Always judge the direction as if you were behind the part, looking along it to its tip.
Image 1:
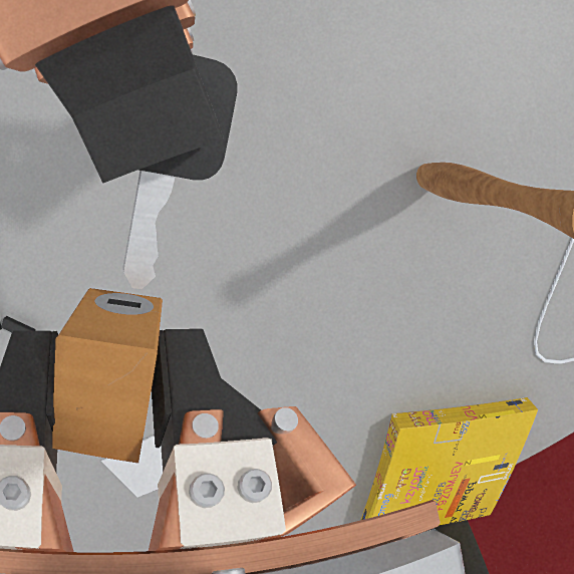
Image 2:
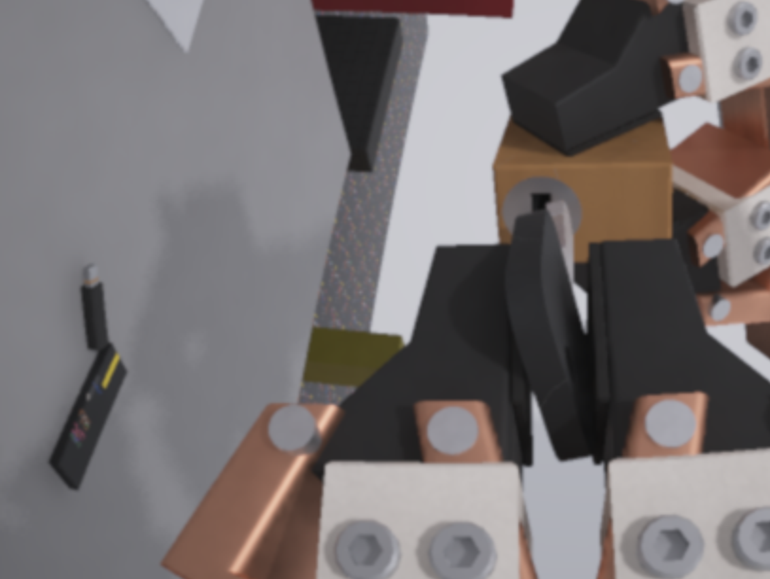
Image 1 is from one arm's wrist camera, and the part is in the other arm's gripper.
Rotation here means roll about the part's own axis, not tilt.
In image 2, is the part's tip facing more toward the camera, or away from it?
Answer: away
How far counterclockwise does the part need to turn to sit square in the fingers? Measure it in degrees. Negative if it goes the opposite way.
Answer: -12.8
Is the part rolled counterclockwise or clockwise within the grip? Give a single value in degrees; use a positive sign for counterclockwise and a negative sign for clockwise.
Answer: +12.8
